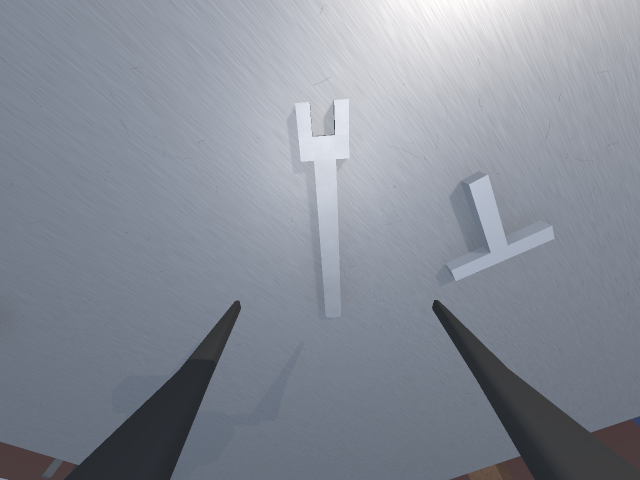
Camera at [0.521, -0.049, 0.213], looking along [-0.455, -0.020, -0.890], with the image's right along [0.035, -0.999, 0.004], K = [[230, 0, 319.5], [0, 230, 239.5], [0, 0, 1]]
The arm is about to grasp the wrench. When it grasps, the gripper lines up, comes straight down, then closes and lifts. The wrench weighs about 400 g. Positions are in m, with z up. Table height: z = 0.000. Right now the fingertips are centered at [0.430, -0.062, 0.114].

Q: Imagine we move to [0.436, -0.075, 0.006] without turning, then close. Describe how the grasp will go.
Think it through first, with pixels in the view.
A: Open fingertips: [286, 221] and [398, 221]
Their height above the table: 0.006 m
Way in: clear.
The fingers overlap it by 0.005 m from their tips.
Width at the pads: 0.018 m
Once gripped, the pads press on it head-on.
Weight: about 400 g
Center of mass: [328, 221], 0.001 m horizontally from the middle of where it's gripped
The pads can hold that.
Answer: It's held firmly, and lifts cleanly.
